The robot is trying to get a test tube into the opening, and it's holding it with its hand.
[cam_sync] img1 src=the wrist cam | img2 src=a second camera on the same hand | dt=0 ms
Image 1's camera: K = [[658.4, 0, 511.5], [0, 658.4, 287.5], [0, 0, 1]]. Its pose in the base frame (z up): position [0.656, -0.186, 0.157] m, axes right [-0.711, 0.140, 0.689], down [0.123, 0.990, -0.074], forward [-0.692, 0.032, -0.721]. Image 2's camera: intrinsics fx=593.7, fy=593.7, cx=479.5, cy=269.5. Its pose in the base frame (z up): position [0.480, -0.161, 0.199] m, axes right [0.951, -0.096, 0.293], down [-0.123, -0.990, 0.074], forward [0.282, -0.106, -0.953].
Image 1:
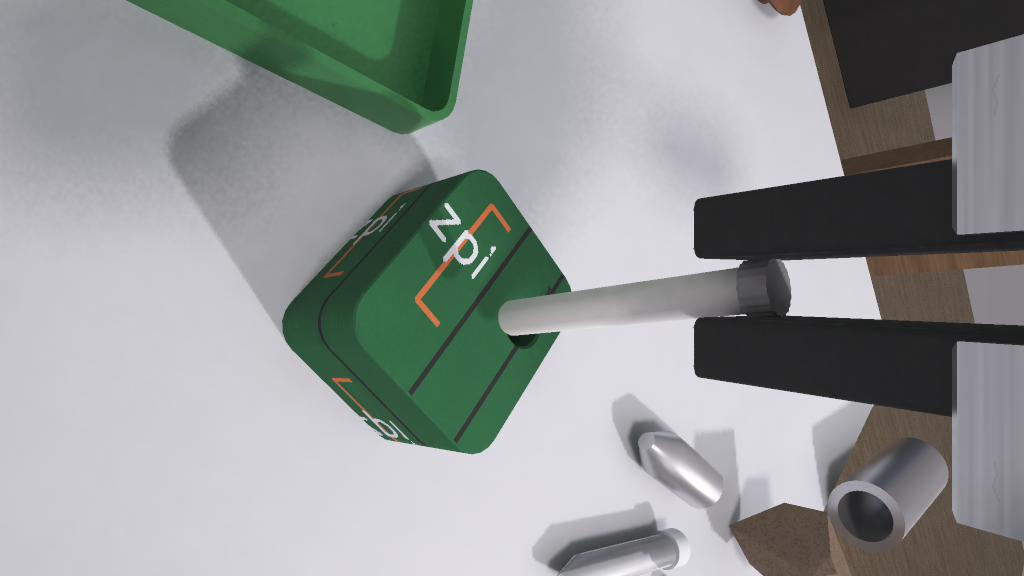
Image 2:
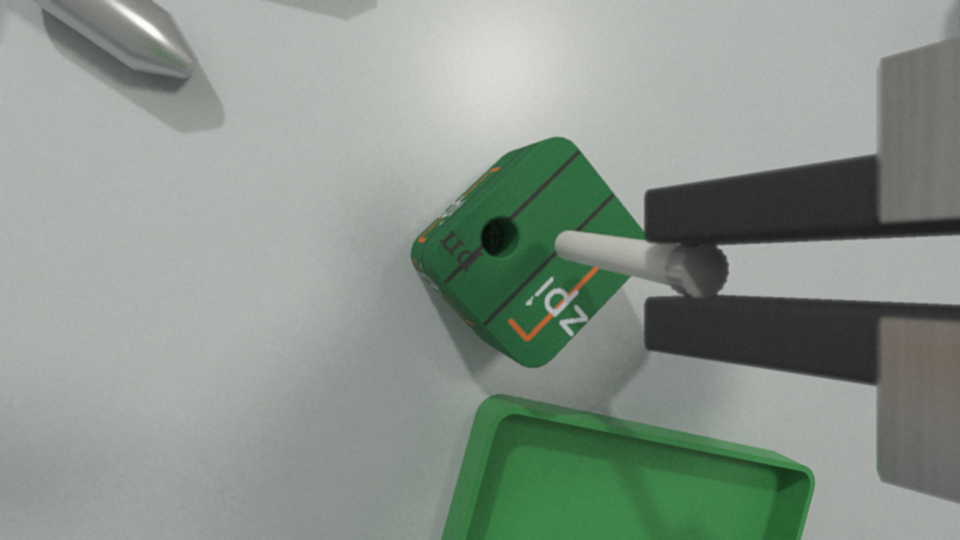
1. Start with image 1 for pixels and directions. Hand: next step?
Tilt the test tube's rear end 2° toward the bottom of the picture and 2° toward the viewer, pivoting on its leading end. Shift the test tube 2 mm toward the bottom of the picture and 16 mm away from the viewer. Then guide it straight in.
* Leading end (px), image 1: (509, 318)
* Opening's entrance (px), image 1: (523, 323)
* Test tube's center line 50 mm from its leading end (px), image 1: (707, 294)
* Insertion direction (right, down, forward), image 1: [-0.69, 0.07, 0.72]
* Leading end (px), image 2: (566, 245)
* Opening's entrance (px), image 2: (501, 238)
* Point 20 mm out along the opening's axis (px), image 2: (526, 239)
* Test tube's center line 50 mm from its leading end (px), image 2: (665, 263)
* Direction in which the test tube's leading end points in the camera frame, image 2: [-0.25, -0.12, 0.96]
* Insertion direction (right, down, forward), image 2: [-0.29, -0.07, 0.95]
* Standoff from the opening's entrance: 11 mm
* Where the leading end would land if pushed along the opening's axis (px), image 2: (550, 243)
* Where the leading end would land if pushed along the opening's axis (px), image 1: (477, 320)
